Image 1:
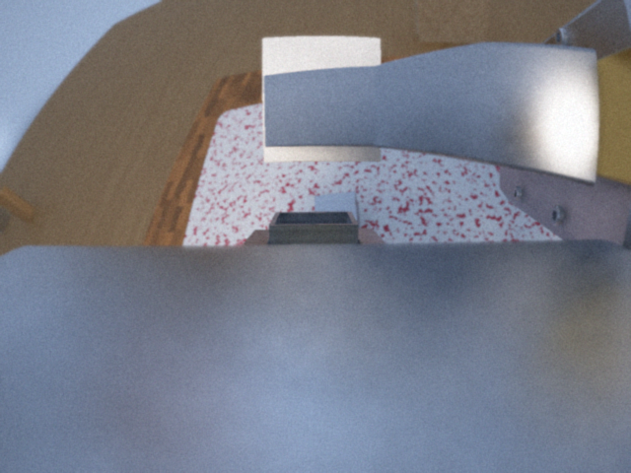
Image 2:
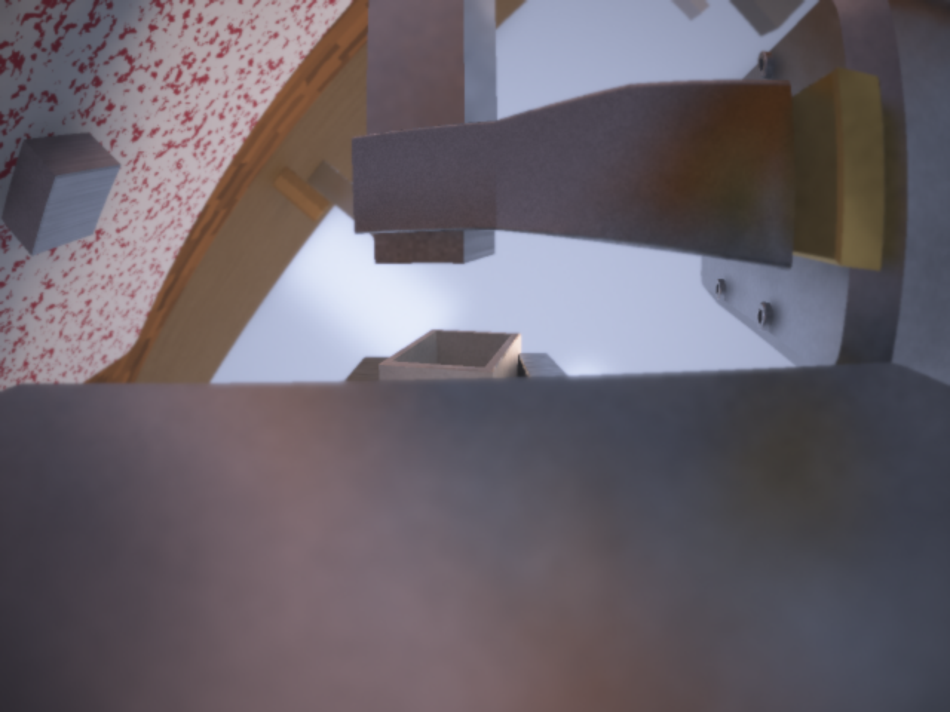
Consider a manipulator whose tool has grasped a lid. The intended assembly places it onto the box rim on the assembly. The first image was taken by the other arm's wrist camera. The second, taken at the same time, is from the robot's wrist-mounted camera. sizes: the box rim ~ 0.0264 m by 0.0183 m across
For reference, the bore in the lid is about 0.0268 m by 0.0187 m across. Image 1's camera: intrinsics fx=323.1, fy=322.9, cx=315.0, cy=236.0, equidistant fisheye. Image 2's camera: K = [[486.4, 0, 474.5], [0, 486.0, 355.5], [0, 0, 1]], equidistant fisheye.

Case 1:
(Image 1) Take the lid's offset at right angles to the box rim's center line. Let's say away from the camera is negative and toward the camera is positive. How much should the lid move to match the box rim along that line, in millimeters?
-4.1 mm

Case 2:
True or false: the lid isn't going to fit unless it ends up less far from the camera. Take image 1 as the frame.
False

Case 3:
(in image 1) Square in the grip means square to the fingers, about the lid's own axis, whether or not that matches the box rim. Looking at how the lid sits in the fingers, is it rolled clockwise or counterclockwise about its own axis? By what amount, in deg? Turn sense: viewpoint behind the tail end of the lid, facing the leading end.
17.3 degrees counterclockwise
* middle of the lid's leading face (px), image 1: (321, 159)
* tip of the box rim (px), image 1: (313, 217)
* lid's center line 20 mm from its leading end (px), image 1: (321, 92)
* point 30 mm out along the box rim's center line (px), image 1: (312, 122)
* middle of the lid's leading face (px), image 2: (457, 346)
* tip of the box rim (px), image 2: (440, 258)
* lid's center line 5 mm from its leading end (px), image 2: (457, 368)
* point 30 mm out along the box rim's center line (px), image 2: (444, 390)
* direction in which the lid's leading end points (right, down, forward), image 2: [-0.01, -0.96, -0.27]
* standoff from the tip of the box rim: 18.7 mm
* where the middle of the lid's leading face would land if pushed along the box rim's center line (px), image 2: (455, 259)
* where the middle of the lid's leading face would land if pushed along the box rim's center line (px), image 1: (322, 220)

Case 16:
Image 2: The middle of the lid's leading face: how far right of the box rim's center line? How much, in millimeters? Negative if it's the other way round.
3.2

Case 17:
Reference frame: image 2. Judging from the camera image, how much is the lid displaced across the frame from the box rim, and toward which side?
3.2 mm toward the right
